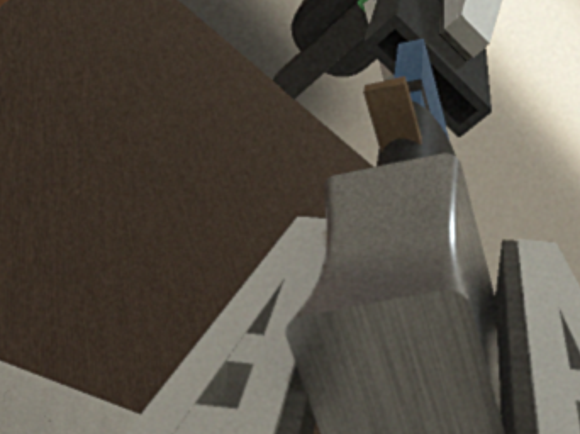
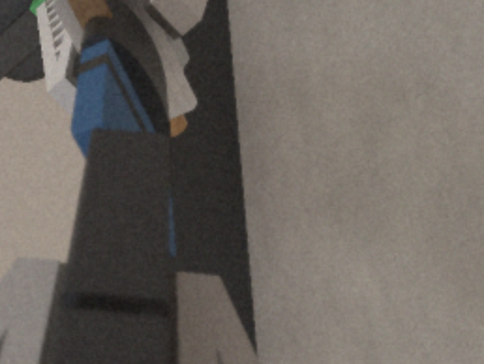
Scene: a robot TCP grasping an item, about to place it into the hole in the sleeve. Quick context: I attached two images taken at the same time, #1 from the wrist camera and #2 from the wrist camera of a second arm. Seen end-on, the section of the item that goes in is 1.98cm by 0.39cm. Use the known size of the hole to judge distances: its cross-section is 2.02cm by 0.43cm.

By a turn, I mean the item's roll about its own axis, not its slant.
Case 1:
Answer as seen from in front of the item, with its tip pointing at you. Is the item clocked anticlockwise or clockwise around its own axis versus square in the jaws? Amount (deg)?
Clockwise, 18°

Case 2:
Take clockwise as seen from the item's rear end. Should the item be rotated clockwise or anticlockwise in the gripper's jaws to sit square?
Clockwise

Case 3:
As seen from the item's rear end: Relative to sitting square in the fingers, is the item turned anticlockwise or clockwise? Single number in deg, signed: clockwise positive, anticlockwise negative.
-18
